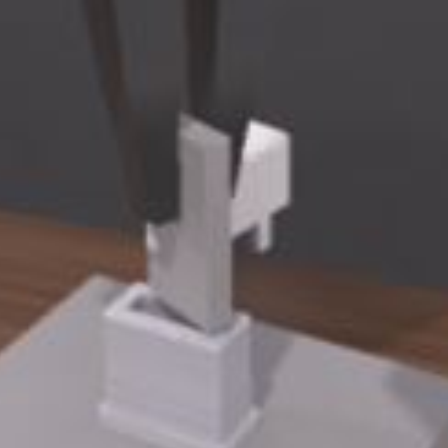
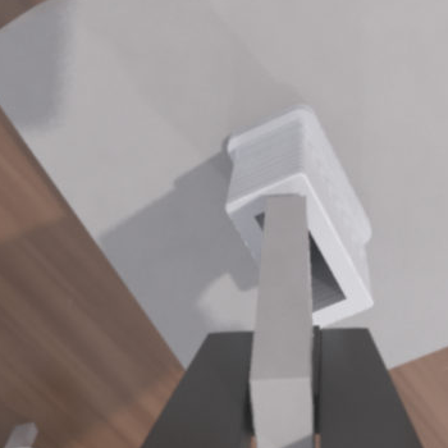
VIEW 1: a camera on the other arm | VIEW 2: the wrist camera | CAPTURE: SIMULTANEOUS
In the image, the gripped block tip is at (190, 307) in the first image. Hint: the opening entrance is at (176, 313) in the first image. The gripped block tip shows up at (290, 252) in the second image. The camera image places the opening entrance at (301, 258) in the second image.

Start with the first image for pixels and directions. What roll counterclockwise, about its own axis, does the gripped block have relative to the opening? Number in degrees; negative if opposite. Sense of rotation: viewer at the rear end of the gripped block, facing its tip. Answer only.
-23
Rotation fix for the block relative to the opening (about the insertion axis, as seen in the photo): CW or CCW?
CCW
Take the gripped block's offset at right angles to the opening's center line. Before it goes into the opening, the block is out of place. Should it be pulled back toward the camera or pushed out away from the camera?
Pushed out
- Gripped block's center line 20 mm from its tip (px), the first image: (188, 230)
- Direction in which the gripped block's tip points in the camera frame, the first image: [0.03, 0.94, 0.35]
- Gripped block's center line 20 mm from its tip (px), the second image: (288, 320)
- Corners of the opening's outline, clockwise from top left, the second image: (253, 216), (292, 199), (347, 298), (310, 313)
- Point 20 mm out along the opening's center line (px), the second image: (302, 326)
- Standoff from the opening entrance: 2.3 mm
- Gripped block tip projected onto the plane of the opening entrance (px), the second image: (290, 245)
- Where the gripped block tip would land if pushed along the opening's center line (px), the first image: (190, 315)
